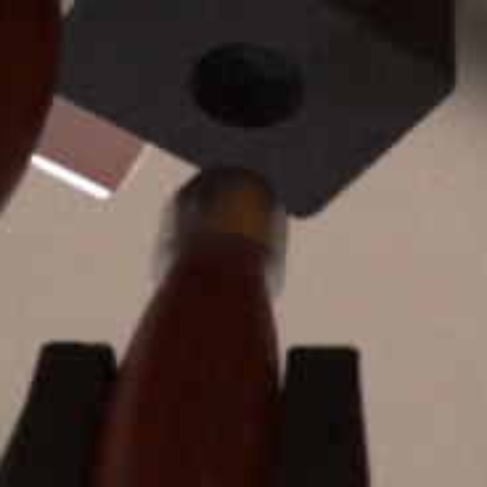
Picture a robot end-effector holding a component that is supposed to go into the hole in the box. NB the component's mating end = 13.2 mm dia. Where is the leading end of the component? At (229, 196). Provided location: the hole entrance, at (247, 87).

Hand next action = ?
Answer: It's lined up and straight, so push it straight in.
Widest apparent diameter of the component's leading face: 90 px
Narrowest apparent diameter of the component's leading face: 61 px
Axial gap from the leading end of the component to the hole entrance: 1.62 cm
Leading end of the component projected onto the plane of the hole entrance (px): (247, 87)
